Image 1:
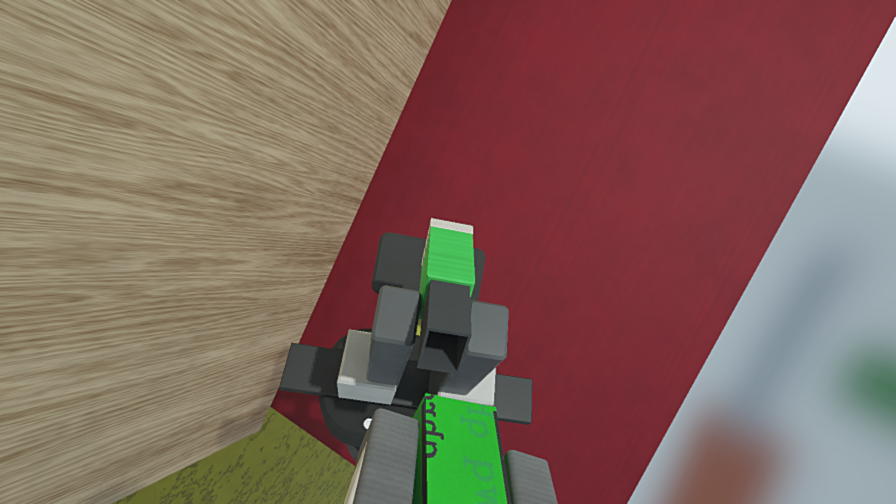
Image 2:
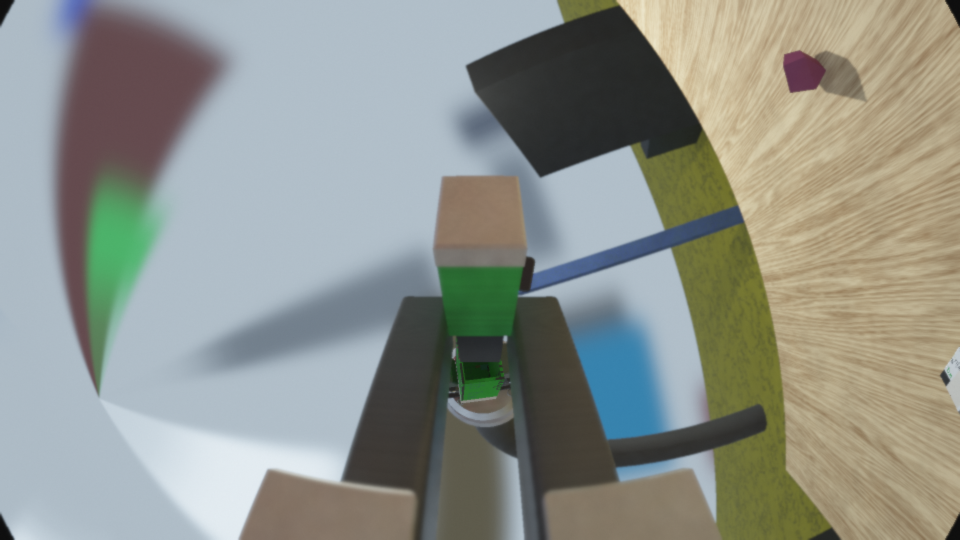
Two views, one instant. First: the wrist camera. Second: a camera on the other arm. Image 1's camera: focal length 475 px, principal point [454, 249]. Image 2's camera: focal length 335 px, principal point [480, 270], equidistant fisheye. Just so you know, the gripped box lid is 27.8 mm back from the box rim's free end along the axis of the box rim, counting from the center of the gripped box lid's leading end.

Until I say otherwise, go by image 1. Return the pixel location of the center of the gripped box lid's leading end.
[445, 426]
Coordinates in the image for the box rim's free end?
[443, 351]
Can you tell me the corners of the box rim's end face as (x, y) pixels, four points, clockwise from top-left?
[427, 327], [471, 334], [458, 374], [417, 367]
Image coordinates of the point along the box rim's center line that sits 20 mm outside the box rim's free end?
[441, 409]
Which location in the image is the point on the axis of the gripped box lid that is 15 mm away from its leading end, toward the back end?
[448, 488]
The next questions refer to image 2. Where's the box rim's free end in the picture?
[480, 338]
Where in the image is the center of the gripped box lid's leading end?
[479, 357]
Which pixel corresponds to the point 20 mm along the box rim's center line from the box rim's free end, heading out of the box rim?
[480, 360]
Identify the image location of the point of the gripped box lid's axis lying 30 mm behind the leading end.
[475, 379]
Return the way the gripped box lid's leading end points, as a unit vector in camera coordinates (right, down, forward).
[0.07, -0.60, -0.80]
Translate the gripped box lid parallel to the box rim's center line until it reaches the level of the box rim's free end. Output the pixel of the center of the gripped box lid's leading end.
[479, 327]
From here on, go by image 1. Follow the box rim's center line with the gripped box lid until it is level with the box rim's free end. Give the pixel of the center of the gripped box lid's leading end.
[446, 341]
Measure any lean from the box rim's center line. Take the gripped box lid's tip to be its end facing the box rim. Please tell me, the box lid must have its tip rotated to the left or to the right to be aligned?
To the right.
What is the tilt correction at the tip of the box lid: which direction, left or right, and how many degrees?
Right, 4°
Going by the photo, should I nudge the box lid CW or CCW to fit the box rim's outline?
Nudge it 9° CCW.
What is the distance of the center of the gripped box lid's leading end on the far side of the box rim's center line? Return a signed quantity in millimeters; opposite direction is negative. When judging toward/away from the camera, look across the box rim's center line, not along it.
-4.0
